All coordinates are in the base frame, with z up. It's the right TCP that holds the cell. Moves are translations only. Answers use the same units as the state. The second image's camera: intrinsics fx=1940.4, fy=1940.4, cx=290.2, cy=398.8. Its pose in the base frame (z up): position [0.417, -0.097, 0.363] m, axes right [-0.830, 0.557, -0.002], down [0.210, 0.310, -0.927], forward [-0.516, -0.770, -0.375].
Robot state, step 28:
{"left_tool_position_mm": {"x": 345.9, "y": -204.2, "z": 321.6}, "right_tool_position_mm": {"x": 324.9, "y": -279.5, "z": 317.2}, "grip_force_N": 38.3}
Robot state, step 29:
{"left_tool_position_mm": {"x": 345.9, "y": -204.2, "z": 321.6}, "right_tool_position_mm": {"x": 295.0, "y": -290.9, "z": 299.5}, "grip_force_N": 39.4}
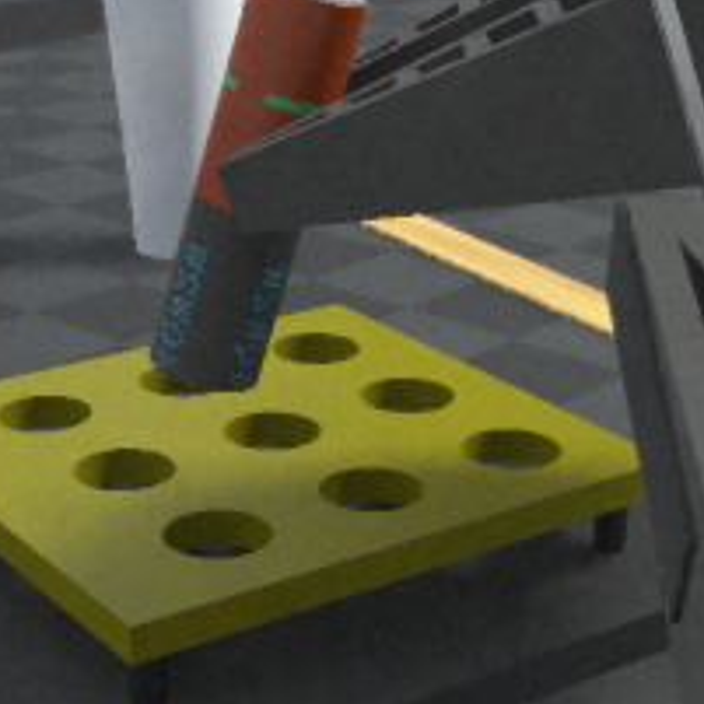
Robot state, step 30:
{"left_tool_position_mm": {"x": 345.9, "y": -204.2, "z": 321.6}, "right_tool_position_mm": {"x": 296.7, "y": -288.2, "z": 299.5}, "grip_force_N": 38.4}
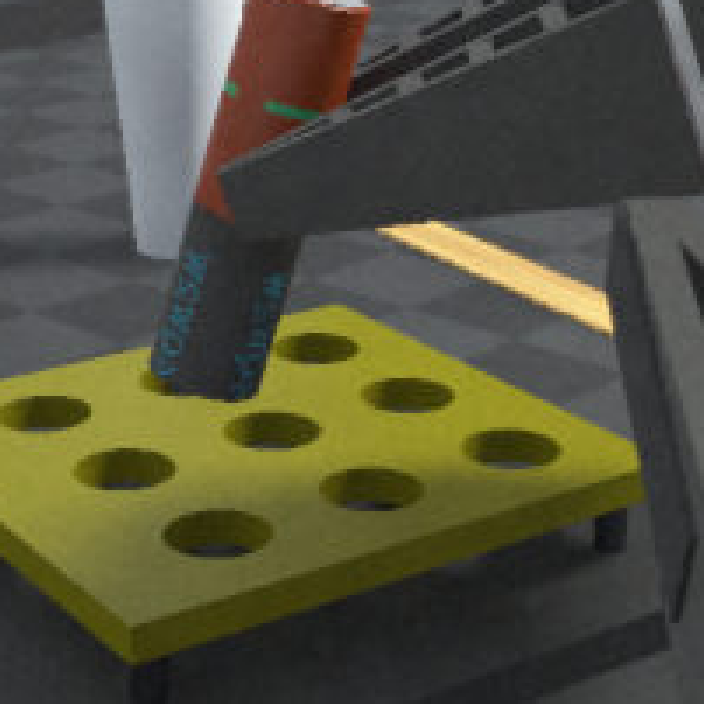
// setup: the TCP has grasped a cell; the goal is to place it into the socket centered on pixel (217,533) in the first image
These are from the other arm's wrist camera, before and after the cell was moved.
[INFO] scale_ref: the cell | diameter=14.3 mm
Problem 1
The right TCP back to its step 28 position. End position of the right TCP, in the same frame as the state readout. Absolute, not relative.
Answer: {"x": 324.9, "y": -279.5, "z": 317.2}
